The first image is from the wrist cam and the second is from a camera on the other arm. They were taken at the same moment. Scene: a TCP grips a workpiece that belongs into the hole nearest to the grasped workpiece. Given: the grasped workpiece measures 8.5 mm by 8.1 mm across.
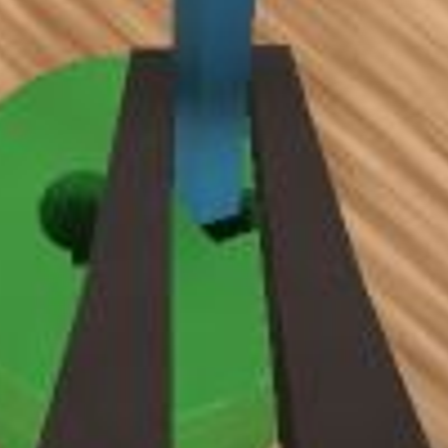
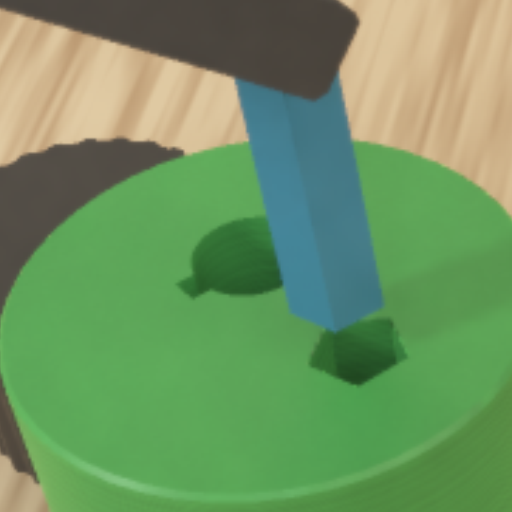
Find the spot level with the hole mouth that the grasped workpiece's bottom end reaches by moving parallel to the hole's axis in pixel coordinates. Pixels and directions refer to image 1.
[207, 208]
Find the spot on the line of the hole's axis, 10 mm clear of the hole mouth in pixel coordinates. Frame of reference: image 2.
[342, 264]
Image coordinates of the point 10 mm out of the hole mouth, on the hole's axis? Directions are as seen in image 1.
[230, 175]
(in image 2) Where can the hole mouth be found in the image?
[358, 348]
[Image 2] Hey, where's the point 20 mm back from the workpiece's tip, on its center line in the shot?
[298, 117]
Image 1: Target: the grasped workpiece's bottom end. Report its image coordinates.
[209, 195]
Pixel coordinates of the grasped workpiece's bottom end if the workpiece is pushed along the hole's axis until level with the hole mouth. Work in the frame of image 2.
[345, 336]
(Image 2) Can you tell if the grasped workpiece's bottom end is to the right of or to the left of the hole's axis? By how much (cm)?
left, 0.10 cm
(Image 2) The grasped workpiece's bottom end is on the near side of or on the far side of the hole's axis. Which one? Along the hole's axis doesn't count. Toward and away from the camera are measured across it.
far side
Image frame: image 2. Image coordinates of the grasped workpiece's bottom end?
[338, 302]
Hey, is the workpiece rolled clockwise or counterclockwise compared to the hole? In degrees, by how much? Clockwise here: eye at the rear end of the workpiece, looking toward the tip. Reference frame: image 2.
clockwise, 2.1°
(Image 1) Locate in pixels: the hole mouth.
[225, 209]
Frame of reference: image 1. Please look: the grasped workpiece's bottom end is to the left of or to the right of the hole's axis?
left
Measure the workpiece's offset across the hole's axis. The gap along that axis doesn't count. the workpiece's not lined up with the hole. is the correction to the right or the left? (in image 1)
to the right
